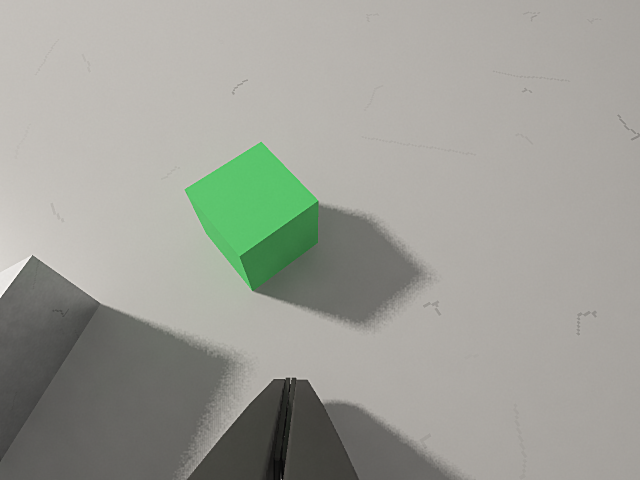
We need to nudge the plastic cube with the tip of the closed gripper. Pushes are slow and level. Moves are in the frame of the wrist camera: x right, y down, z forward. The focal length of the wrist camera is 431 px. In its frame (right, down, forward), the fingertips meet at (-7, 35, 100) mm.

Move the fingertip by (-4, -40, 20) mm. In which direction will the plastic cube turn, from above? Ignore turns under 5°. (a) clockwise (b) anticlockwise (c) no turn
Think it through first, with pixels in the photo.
The push goes from (291, 389) to (282, 221).
In the photo, it goes mostly up.
The center of mass is at (256, 218). Projected to the push's height, it's at (258, 227).
The push's line passes right of the center of mass.
Pushing up, right of the center of mass, turns it counterclockwise.
Answer: b
